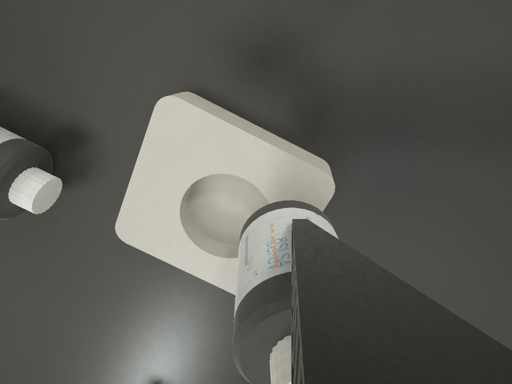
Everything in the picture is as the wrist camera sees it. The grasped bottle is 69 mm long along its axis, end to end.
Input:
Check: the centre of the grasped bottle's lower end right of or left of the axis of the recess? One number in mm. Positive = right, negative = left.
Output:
30
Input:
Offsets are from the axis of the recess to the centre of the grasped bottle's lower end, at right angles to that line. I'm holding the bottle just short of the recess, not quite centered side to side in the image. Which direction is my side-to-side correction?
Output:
Leftward.
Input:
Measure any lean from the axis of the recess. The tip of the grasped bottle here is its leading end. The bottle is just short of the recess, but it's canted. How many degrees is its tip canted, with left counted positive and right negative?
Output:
+8.4°
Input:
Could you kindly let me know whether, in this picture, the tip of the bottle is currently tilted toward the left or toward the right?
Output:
The tip is tilted toward the left.
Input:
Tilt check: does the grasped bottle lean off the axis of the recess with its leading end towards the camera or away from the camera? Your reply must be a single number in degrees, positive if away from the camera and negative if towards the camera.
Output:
-0.9
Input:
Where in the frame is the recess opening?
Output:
(225, 218)
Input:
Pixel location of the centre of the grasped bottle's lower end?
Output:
(286, 240)
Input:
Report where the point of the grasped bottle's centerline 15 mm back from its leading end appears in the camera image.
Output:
(290, 261)
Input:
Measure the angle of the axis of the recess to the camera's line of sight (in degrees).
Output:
30.1 deg
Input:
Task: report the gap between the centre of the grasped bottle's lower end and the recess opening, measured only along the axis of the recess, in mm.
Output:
12 mm
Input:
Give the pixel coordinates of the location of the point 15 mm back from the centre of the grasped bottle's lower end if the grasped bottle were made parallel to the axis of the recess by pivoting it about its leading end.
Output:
(285, 260)
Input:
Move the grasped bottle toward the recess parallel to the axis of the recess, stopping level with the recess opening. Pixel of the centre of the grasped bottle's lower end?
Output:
(287, 226)
